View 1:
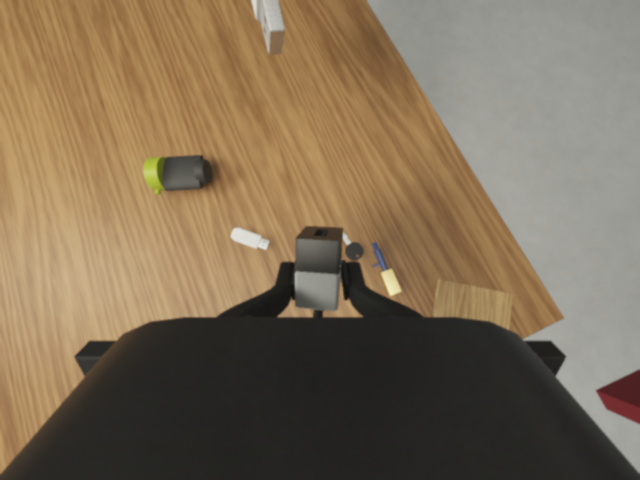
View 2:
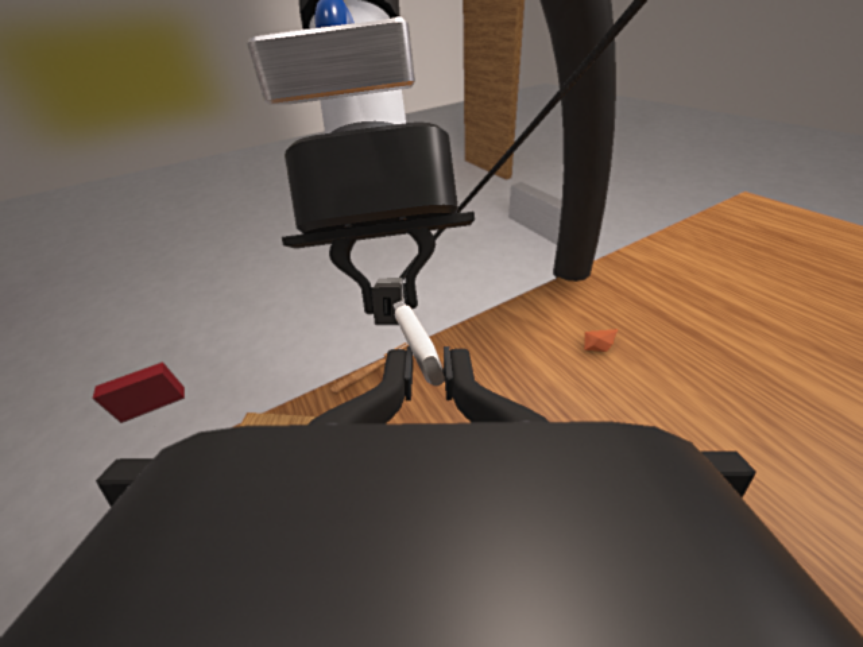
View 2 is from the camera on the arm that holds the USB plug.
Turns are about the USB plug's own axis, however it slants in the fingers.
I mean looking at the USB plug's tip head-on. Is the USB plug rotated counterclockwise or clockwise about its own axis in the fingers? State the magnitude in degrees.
20 degrees clockwise
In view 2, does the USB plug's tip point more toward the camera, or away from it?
Away
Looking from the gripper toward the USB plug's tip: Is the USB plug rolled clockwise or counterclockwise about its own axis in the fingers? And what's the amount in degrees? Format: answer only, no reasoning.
20 degrees counterclockwise
